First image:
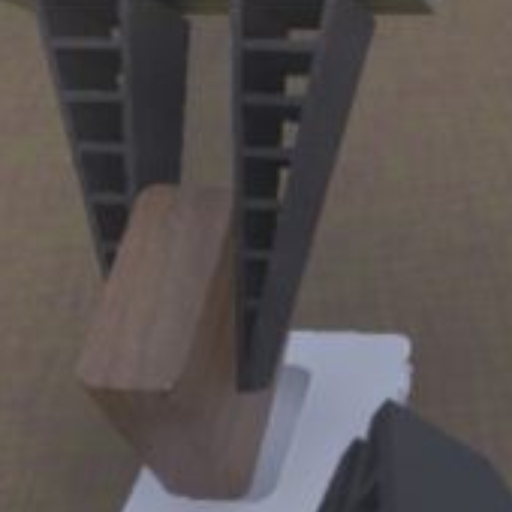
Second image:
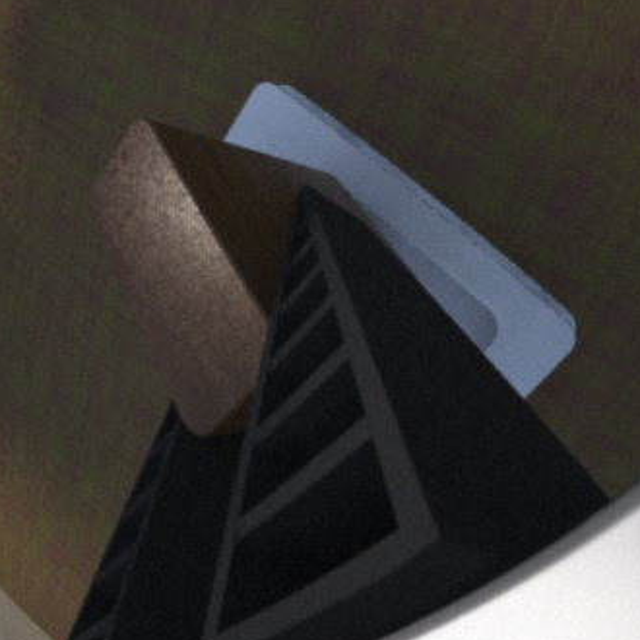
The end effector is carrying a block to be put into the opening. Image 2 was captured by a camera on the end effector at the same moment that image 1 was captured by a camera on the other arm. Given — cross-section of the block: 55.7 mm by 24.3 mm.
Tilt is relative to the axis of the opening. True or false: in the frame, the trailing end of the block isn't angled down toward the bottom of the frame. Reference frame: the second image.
True
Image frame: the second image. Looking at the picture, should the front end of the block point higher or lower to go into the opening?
higher
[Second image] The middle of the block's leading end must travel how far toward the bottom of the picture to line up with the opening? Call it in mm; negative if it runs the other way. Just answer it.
+4.7
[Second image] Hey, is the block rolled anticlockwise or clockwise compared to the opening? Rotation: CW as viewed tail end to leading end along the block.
Clockwise
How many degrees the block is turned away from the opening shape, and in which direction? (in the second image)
4° clockwise
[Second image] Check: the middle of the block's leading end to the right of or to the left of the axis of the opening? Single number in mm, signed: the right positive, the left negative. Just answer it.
-3.2
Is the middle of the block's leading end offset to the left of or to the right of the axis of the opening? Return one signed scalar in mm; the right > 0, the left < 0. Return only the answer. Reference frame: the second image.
-3.2
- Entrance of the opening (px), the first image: (247, 424)
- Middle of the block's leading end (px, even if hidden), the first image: (229, 405)
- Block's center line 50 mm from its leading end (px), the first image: (166, 295)
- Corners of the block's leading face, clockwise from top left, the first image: (213, 318), (292, 323), (246, 502), (160, 494)
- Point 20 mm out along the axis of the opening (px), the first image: (236, 367)
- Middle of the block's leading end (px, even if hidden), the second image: (357, 280)
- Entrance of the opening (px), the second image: (384, 289)
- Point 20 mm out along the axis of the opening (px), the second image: (356, 311)
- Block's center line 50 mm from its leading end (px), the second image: (189, 265)
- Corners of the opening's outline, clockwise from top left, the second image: (326, 174), (508, 327), (437, 401), (271, 254)
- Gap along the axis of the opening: 11.3 mm
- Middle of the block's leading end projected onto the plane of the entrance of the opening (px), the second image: (372, 270)
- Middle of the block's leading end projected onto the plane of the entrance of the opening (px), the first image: (235, 436)
